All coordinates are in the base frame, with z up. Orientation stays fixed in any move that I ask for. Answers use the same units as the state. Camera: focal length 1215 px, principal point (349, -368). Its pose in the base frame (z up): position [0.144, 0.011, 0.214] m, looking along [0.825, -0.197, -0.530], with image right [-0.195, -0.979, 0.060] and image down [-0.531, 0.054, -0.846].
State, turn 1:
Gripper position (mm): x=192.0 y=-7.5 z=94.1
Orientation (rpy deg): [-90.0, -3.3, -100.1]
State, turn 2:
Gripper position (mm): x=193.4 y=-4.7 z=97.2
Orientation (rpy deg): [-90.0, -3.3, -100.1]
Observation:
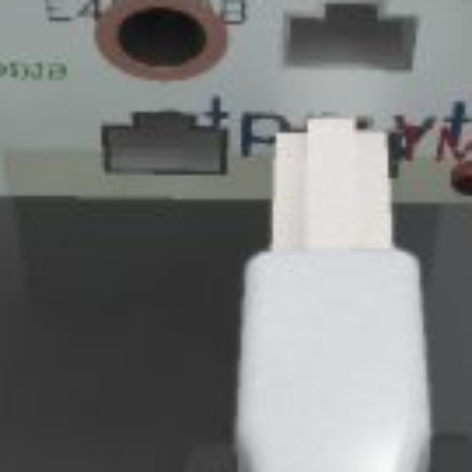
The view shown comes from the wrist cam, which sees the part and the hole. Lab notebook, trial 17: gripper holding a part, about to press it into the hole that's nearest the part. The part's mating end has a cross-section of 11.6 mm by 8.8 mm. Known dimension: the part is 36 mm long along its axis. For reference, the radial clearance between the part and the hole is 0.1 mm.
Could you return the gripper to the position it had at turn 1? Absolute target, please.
x=192.0 y=-7.5 z=94.1
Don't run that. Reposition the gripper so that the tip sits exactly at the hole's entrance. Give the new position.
x=193.7 y=-5.6 z=96.2
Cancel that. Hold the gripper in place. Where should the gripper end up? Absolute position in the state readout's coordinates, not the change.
x=193.4 y=-4.7 z=97.2
